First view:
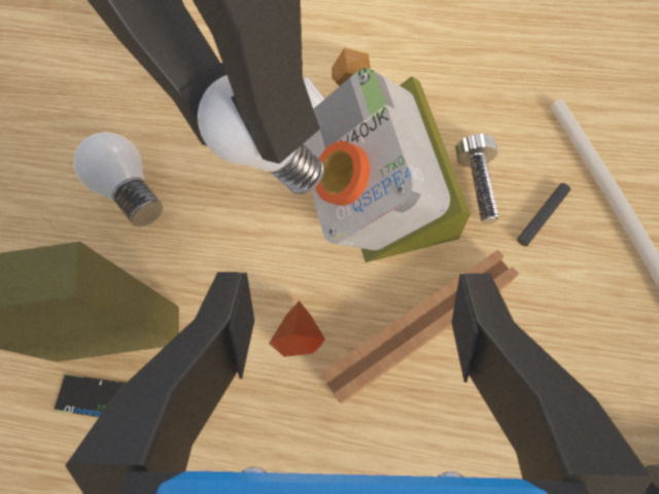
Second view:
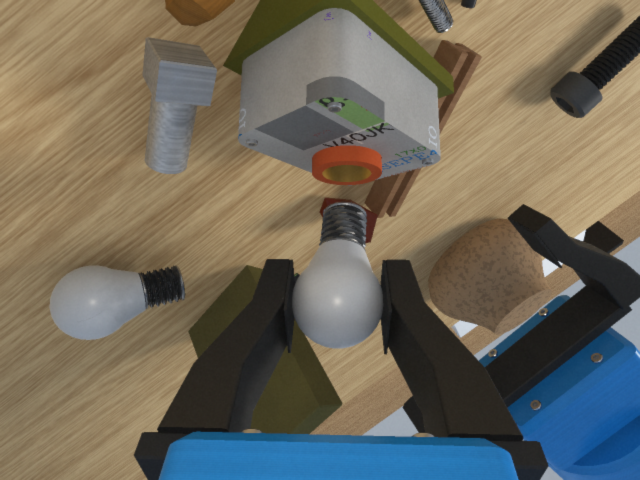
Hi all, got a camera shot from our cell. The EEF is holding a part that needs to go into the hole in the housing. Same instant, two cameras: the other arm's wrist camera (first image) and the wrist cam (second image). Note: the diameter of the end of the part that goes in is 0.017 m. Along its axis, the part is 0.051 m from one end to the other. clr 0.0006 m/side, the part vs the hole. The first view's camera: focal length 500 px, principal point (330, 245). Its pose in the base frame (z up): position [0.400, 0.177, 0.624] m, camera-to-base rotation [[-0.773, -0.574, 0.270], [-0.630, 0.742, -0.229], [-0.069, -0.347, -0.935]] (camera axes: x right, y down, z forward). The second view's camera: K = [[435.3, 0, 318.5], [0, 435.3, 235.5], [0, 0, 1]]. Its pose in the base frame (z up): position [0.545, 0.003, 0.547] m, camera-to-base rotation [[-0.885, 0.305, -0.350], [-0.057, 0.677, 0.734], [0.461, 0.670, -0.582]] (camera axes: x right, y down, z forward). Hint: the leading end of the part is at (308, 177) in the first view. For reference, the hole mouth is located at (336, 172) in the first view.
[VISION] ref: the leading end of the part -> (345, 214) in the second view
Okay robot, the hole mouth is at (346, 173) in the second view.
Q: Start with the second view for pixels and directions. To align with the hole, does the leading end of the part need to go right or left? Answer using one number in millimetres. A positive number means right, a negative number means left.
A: 0.6
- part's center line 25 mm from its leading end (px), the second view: (340, 272)
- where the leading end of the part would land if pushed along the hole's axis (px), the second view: (345, 178)
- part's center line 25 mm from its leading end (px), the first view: (265, 139)
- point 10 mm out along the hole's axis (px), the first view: (319, 166)
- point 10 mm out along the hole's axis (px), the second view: (346, 199)
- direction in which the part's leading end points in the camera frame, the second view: [0.10, -0.84, 0.54]
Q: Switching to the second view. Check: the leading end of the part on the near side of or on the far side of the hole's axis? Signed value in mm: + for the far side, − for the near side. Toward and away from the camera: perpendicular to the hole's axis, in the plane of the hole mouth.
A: 5.5
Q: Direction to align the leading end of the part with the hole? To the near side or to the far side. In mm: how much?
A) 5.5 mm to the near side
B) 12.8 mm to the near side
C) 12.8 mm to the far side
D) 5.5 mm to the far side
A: A
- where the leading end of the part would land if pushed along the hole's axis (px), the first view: (332, 184)
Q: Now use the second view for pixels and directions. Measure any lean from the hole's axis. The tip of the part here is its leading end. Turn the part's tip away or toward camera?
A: toward
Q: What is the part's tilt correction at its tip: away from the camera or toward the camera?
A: The tip needs 21° toward the camera.
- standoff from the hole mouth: 14.0 mm
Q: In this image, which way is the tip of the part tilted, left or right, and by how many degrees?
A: Right, 4 degrees
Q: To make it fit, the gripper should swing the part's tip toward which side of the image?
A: Left
